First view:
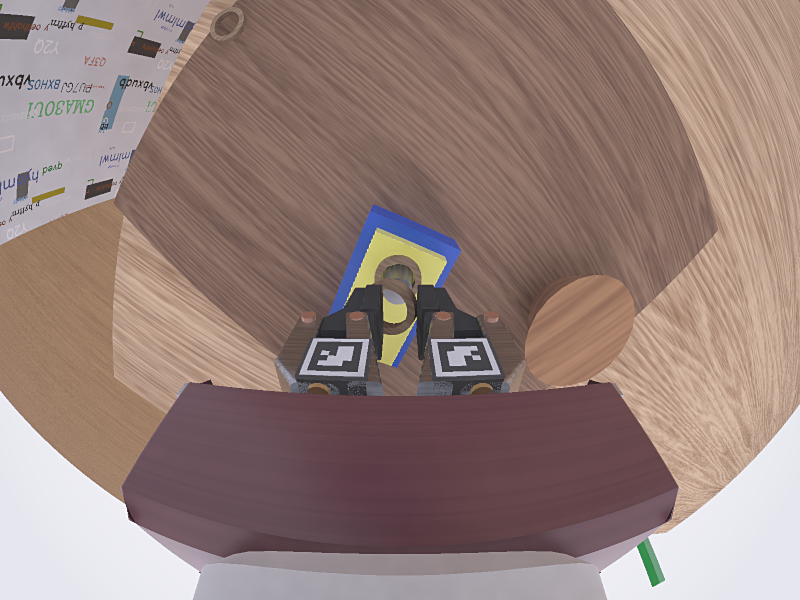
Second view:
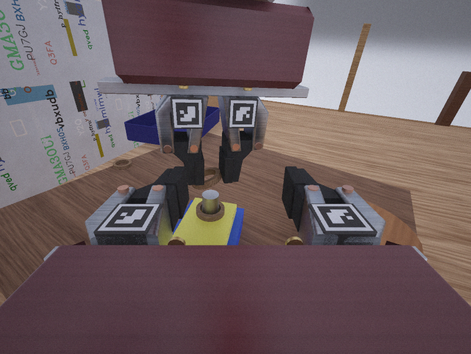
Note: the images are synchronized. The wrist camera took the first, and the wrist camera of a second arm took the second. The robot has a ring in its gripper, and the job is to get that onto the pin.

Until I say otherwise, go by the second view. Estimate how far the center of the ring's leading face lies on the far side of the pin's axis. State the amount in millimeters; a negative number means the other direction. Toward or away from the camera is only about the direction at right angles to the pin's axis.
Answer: 0
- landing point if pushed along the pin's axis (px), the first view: (391, 291)
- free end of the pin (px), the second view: (210, 194)
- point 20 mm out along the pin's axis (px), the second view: (210, 171)
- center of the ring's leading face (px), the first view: (391, 304)
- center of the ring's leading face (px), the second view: (207, 180)
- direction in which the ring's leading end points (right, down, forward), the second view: [0.27, 0.84, 0.48]
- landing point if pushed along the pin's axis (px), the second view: (207, 194)
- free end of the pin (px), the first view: (397, 291)
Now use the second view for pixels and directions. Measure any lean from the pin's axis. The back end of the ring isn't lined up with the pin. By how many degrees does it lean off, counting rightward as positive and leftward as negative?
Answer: -19°
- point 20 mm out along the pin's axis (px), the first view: (397, 314)
